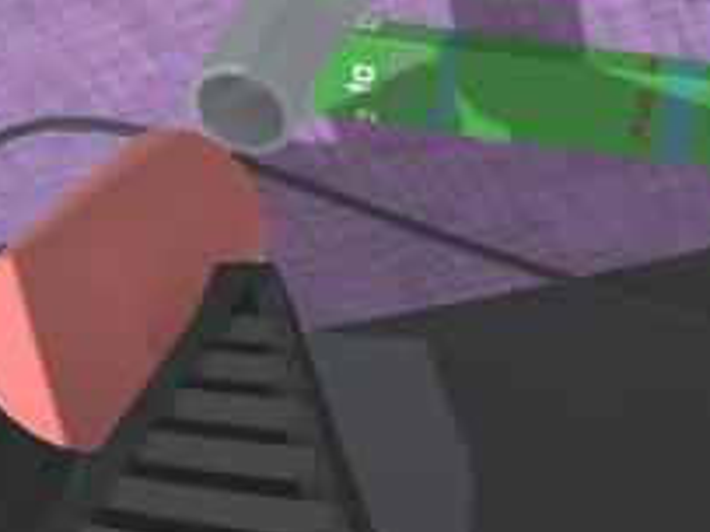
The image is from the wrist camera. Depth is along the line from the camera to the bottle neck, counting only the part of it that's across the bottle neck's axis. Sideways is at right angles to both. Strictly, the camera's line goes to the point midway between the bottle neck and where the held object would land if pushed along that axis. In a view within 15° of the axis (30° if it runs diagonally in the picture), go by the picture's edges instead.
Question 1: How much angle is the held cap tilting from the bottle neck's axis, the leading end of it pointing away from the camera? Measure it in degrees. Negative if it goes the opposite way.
19.4
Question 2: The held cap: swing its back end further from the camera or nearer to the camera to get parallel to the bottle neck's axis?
further
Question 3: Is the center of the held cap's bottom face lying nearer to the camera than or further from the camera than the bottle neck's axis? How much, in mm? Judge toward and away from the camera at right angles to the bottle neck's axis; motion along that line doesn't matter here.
nearer, 0.4 mm
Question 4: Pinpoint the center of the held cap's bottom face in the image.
[185, 211]
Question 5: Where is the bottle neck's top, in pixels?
[240, 111]
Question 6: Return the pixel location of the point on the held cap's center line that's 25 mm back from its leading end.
[76, 333]
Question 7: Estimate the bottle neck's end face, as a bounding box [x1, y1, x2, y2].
[187, 65, 294, 154]
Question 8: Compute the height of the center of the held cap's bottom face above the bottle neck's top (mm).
16.5 mm
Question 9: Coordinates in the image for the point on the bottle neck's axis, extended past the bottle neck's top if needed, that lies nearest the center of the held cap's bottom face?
[188, 216]
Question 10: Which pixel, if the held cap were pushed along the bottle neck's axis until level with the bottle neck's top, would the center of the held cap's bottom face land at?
[237, 107]
